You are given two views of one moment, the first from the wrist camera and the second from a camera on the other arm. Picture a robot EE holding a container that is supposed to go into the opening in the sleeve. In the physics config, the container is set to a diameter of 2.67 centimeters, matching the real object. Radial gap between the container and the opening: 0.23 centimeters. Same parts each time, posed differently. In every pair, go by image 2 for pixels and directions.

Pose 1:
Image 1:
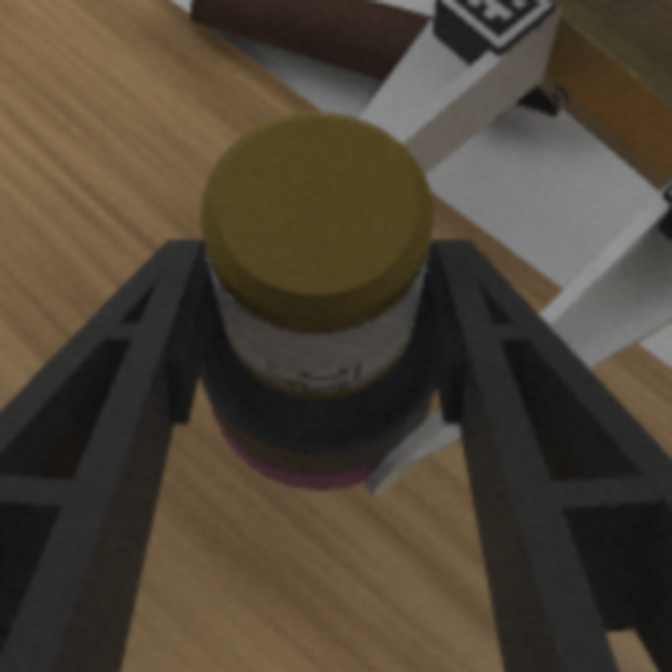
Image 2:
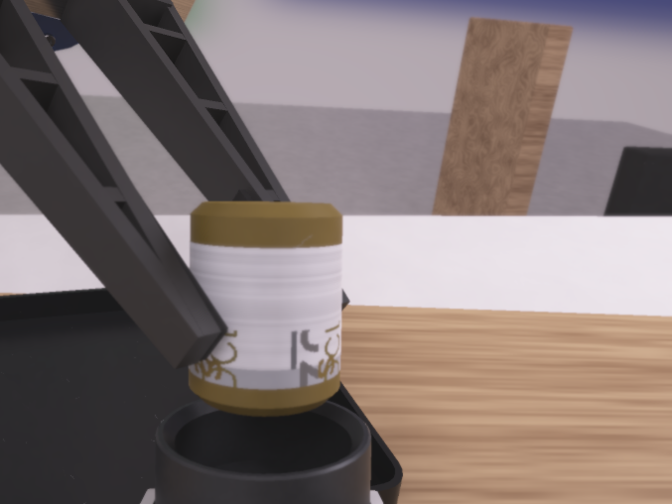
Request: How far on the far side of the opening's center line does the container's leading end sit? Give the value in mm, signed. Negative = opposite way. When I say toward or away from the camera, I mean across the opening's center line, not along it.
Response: 0

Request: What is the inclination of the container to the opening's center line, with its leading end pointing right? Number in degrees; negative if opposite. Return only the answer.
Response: 0

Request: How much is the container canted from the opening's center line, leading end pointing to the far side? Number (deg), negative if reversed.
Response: 0

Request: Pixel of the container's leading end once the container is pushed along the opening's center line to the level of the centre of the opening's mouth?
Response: (263, 426)

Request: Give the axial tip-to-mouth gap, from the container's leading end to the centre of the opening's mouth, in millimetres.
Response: 6

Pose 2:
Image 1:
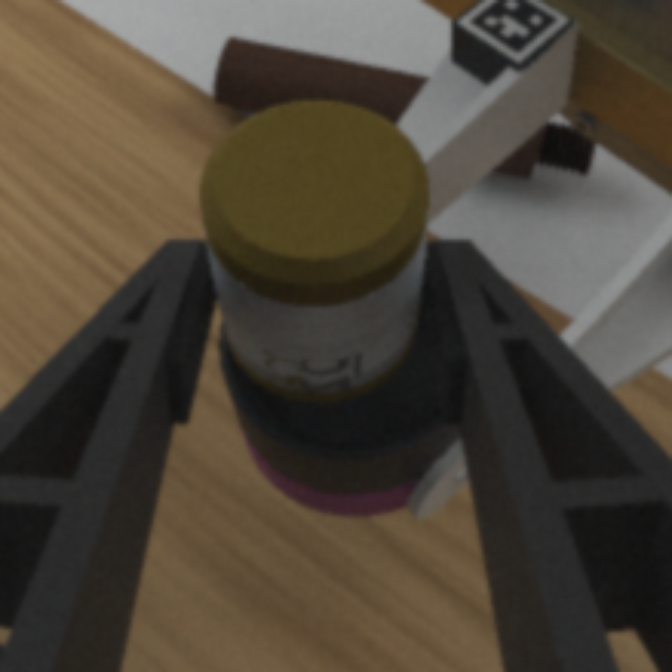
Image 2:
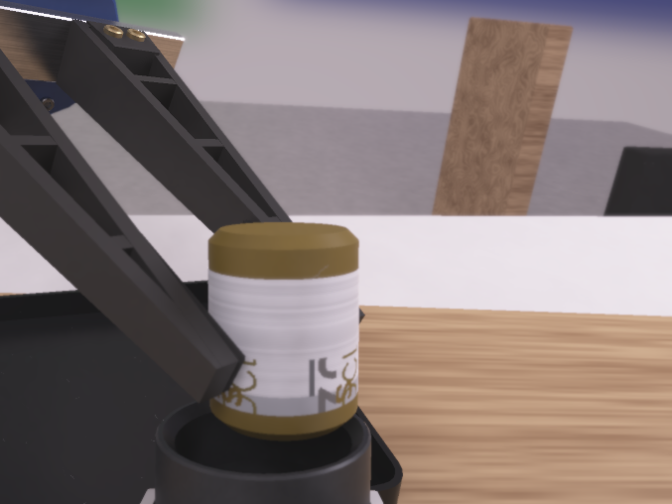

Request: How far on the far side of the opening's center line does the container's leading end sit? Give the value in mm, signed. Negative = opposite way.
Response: 2

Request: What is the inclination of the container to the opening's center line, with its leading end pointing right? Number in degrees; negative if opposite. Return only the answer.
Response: 1

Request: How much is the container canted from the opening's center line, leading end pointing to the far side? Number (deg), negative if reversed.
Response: 2

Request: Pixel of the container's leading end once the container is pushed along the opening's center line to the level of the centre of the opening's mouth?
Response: (283, 421)

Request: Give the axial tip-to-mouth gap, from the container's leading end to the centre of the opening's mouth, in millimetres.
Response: 2

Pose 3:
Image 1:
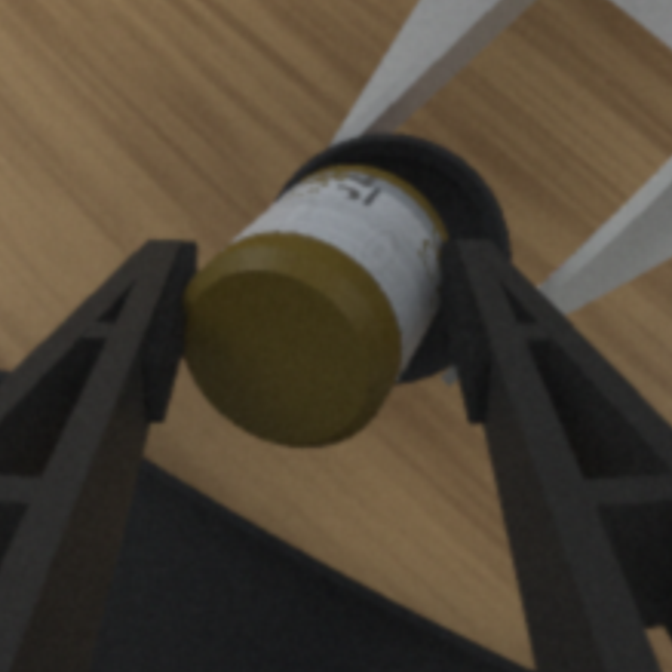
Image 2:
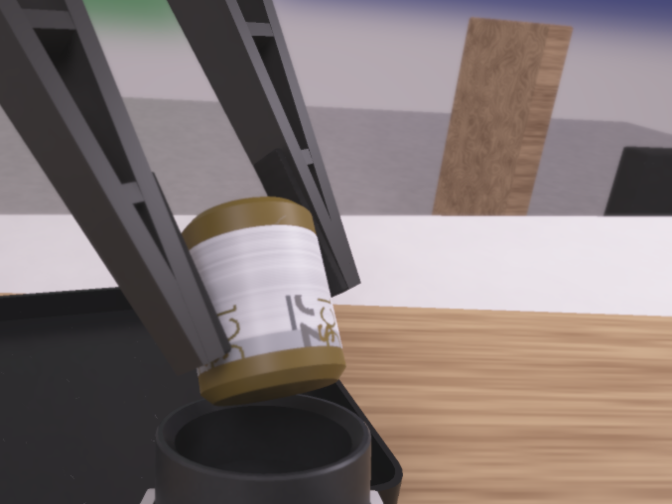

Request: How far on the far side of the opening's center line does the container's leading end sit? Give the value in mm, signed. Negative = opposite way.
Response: 1

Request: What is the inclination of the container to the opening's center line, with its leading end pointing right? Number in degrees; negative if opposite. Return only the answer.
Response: 11

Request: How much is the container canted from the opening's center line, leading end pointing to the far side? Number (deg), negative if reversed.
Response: -25

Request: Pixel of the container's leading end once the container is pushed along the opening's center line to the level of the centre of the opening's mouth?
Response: (275, 424)

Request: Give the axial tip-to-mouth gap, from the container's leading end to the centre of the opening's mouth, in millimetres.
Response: 6

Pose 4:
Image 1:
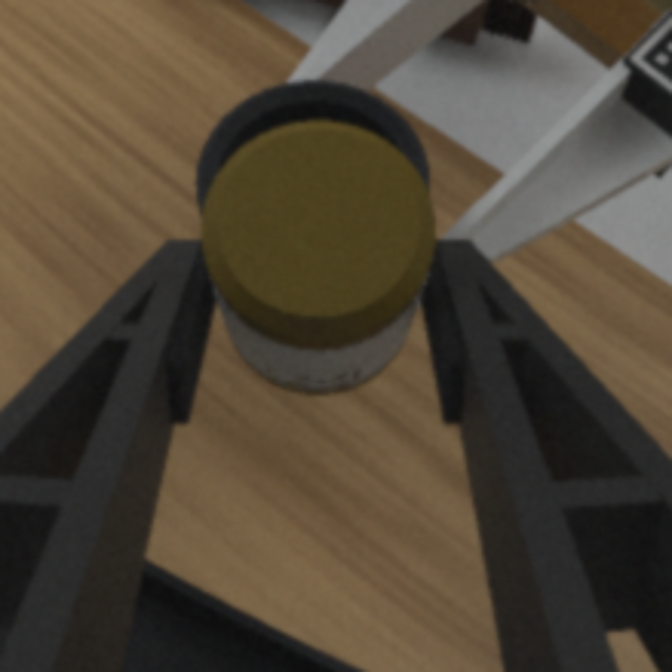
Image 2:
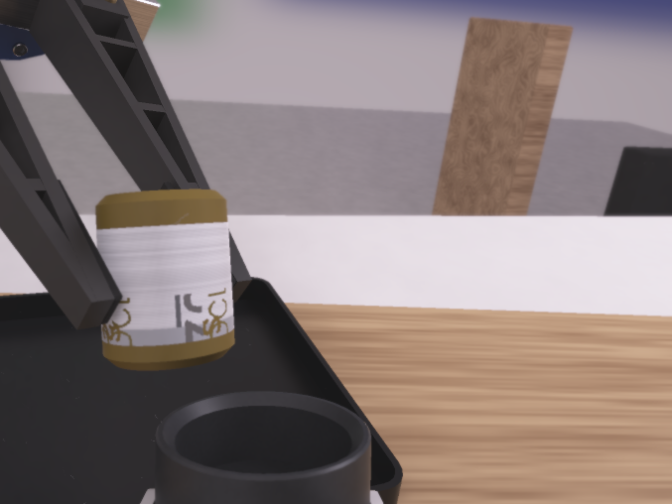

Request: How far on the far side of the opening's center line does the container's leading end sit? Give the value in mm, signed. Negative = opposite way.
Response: 19

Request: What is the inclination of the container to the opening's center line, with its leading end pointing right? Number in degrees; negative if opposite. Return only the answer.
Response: 4

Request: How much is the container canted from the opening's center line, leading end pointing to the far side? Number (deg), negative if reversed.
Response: -3

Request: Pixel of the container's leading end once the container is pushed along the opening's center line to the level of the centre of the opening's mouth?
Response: (170, 392)

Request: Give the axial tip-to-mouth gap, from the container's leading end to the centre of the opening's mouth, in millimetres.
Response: 8

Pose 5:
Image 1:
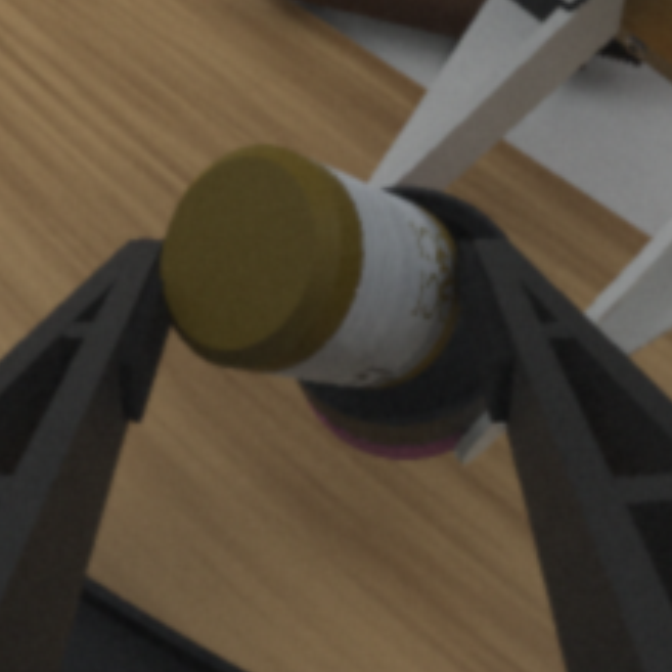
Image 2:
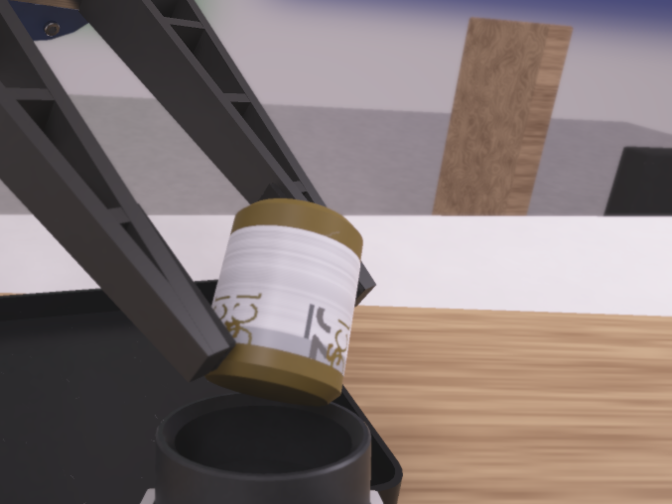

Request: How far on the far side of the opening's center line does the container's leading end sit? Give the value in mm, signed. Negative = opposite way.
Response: 2

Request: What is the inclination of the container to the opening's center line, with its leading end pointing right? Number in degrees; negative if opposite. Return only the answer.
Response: -11

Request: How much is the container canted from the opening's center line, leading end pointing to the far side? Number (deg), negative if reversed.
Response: -27

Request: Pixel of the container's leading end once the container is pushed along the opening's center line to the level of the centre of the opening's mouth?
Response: (265, 421)

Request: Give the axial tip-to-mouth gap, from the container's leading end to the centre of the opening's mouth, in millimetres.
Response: 6
